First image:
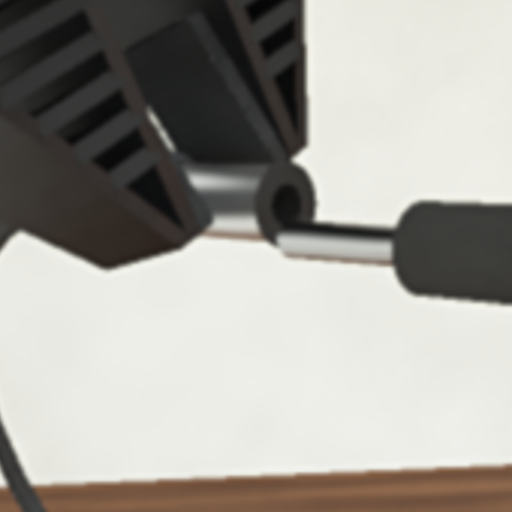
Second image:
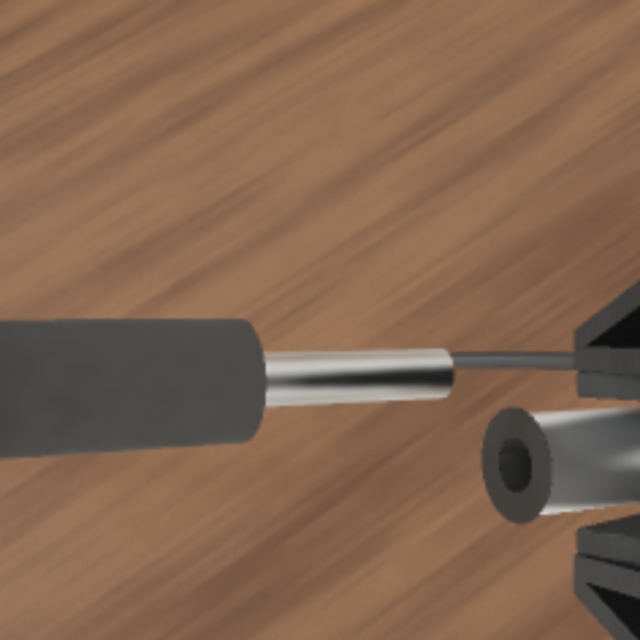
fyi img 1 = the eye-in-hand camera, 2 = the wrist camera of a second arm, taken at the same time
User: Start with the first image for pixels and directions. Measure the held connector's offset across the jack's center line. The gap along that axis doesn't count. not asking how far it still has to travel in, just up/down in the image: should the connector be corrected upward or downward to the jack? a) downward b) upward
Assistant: b
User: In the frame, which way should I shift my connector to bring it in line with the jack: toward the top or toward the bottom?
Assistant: top
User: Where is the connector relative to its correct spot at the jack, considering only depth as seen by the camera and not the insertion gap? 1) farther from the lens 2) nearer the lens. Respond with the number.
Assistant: 2
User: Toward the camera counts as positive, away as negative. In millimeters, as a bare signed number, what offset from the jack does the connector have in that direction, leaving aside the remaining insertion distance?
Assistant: 7
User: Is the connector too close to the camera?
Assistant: Yes.
